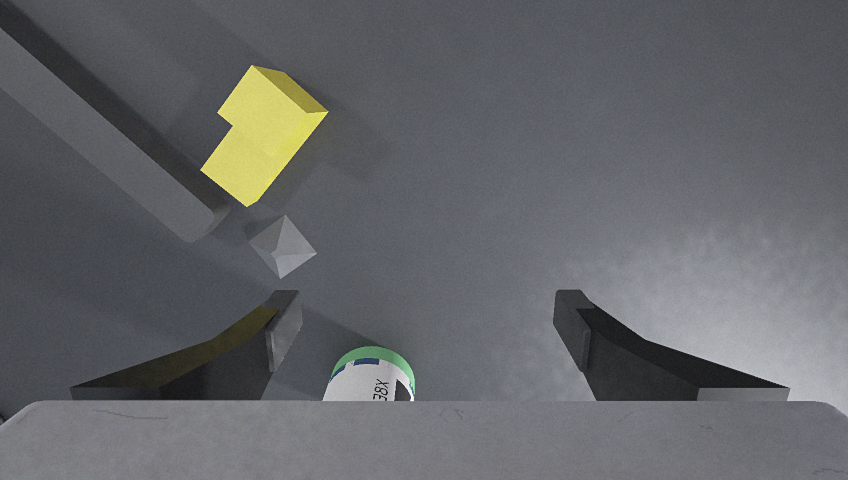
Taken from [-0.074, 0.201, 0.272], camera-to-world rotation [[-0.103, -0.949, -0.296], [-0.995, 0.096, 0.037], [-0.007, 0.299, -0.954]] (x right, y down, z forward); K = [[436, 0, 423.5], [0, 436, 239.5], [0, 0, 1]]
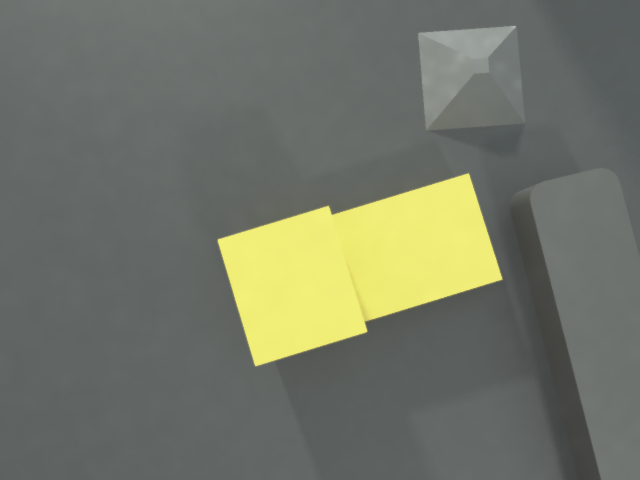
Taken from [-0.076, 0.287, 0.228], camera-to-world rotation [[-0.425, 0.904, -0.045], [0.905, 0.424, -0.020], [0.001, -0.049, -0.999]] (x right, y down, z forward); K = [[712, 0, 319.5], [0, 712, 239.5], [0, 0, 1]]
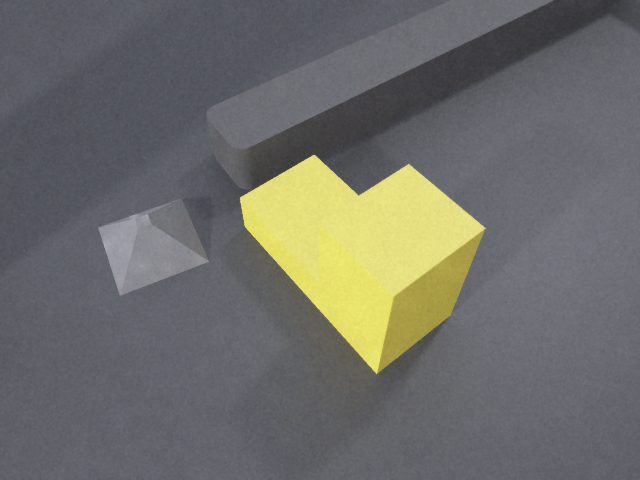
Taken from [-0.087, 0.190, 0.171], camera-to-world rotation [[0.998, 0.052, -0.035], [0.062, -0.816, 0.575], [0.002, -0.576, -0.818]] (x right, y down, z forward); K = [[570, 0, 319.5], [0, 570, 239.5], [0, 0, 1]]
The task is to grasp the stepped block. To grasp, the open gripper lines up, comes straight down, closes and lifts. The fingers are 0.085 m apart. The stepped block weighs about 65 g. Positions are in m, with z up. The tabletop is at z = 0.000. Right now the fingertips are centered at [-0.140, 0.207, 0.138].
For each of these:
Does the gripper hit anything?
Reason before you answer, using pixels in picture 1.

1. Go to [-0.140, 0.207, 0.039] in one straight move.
Path of the gripper's tip: [427, 307] to [427, 227]
Height above the table: 0.138 m to 0.039 m
Nothing is in the way.
Answer: No.
